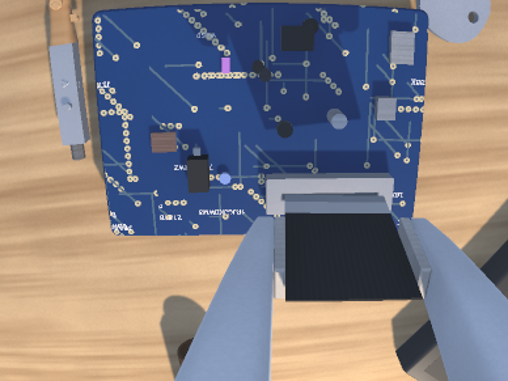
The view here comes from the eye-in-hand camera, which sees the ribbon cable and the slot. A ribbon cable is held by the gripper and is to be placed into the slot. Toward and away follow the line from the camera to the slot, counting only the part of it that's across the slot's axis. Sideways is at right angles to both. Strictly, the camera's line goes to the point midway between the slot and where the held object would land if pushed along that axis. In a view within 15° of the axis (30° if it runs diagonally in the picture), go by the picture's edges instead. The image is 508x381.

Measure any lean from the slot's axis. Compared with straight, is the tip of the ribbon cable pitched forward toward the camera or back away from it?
The tip is pitched forward toward the camera.

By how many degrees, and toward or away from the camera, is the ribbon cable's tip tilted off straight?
4 degrees, toward the camera.

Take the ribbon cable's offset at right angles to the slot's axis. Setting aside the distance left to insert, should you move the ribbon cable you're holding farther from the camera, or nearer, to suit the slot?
Farther

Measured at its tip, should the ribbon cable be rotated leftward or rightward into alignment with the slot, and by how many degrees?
Leftward, 6°
